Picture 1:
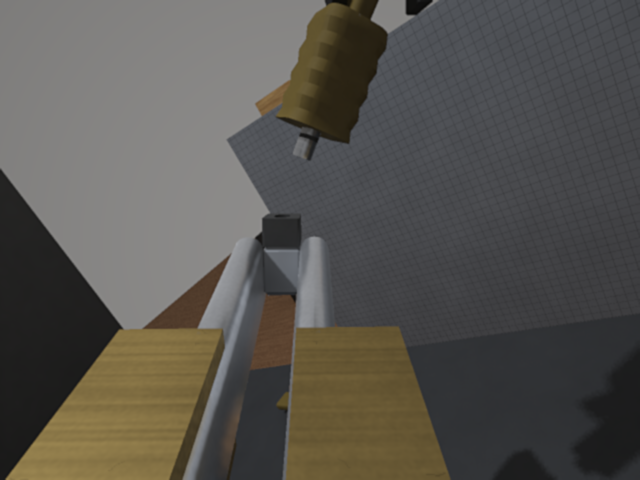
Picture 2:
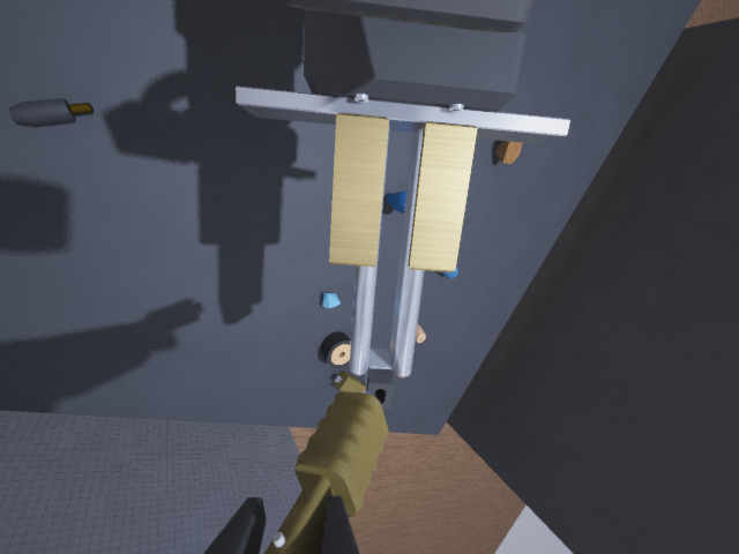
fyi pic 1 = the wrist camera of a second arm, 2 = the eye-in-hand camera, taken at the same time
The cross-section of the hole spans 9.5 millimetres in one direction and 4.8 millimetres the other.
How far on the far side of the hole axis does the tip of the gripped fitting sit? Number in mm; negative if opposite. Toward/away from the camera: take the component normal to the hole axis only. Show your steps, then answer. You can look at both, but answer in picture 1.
Picture 1: tip at (301, 157), hole at (282, 215)
Picture 2: tip at (368, 399), hole at (379, 396)
Let g be the gap along the axis, d the offset away from picture 1's camera, and s the offset to the right in picture 1
s ≈ 5.7 mm
In picture 1 it looks 15.3 mm out along the axis: 1.0 g + 0.1 d = 15.3
In picture 2 it looks 0.8 mm out along the axis: 0.75 g + 0.65 d - 0.06 s = 0.8
Solving: g = 17.1 mm, d = -18.0 mm
Answer: -18.0
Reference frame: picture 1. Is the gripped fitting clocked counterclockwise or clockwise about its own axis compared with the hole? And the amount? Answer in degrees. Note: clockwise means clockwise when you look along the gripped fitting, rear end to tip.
21 degrees counterclockwise
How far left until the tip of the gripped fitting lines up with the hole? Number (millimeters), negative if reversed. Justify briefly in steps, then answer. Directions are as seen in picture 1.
Tip at (301, 157), hole at (282, 215)
Gap along the axis ≈ 17.2 mm
Pushed straight in, it lands at (302, 222)
Its miss has a component of 19.6 px right
Scale that way ≈ 3.4 px/mm
Offset = 19.6 / 3.4 = 5.8 mm
Answer: +5.8
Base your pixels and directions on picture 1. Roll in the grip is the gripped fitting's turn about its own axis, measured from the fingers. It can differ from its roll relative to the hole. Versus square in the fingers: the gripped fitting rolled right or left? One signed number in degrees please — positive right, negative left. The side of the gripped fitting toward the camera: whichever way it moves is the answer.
+15
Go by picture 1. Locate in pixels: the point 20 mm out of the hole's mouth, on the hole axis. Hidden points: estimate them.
(281, 151)
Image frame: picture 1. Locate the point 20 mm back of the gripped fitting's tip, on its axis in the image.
(328, 83)
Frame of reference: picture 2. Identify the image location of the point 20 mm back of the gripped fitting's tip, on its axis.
(346, 445)
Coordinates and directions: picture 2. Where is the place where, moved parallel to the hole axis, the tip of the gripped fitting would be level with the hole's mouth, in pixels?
(368, 365)
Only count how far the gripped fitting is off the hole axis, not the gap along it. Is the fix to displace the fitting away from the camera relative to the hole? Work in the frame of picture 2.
Yes
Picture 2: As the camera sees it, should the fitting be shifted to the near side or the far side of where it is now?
the far side
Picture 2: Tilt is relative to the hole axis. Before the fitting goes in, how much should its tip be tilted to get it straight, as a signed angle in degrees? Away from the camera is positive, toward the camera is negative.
-4°
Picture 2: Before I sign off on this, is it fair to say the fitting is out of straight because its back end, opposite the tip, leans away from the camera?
No
